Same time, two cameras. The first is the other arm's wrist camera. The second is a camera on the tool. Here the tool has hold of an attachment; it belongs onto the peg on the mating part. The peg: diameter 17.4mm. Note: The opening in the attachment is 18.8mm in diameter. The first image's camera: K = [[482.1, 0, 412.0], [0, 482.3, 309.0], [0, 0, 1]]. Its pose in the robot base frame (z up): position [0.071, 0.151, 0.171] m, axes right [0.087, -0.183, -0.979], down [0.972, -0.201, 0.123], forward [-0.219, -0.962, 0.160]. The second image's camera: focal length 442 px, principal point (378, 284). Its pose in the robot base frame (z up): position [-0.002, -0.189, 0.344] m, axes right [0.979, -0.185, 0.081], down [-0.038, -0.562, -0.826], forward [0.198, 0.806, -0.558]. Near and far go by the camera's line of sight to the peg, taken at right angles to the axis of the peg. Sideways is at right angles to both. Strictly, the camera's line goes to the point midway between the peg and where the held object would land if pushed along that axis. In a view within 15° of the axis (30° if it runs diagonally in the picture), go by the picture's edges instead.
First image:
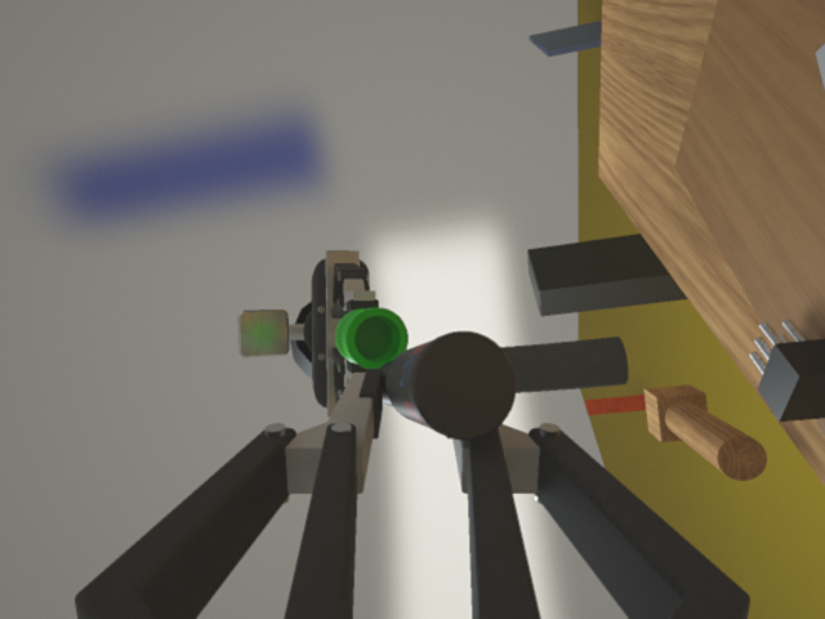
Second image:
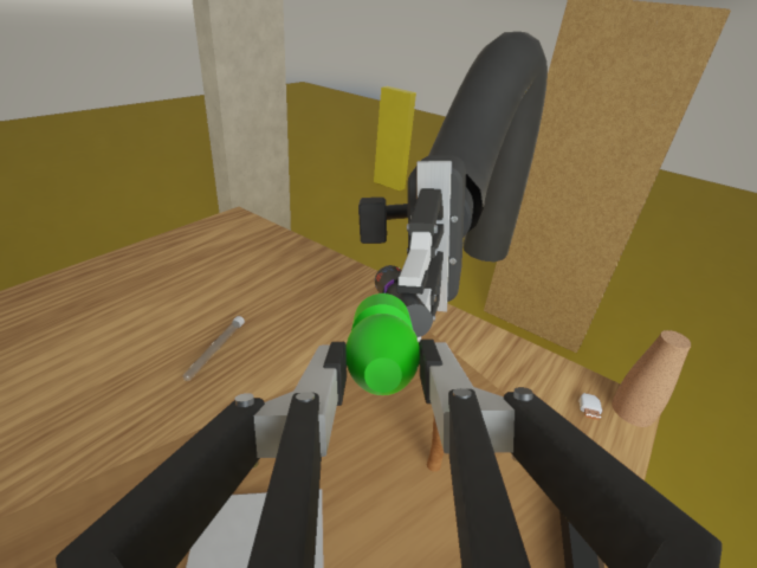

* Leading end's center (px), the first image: (377, 338)
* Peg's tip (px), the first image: (396, 383)
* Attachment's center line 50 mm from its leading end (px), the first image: (361, 336)
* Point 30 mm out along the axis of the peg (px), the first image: (386, 383)
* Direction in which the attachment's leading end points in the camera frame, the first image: [0.23, -0.03, -0.97]
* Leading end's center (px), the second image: (381, 320)
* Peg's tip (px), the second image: (415, 321)
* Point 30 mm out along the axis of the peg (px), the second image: (429, 343)
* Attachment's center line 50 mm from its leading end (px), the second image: (382, 359)
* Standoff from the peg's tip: 11.4 mm
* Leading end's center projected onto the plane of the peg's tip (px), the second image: (378, 313)
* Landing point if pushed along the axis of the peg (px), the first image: (381, 336)

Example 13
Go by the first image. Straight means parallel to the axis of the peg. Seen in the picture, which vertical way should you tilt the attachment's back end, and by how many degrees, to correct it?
Down, 6°

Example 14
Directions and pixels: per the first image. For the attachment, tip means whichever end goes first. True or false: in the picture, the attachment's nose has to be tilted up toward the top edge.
True

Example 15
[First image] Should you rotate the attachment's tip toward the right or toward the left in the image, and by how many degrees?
Toward the left, 3°

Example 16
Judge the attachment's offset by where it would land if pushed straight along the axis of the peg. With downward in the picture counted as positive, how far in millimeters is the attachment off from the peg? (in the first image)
-17.6 mm

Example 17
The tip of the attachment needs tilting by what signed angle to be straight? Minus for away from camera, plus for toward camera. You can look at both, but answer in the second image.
+5°

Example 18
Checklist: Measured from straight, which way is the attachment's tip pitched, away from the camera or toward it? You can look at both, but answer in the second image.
The tip is pitched 5° away from the camera.
